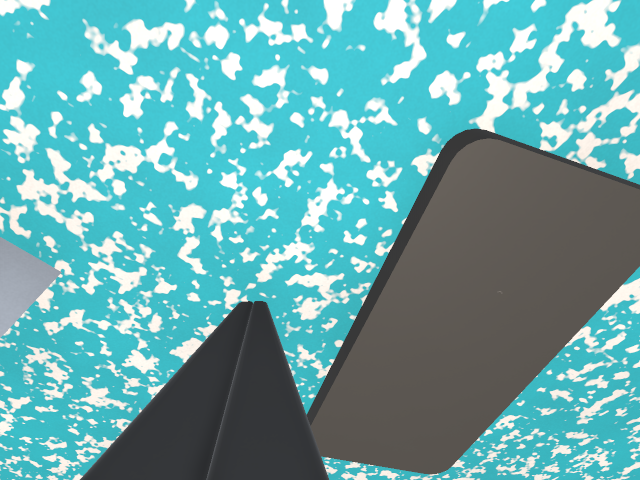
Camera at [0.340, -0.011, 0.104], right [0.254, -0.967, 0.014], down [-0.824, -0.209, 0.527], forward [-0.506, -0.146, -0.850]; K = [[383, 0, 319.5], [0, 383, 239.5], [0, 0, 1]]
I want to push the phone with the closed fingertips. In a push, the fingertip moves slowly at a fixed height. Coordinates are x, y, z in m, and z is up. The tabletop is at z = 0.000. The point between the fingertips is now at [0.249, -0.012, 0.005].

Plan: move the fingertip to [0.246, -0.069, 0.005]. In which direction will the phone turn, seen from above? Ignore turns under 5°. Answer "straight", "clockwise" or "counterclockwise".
straight

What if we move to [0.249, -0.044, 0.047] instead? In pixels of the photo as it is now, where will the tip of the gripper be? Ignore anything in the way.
[352, 438]
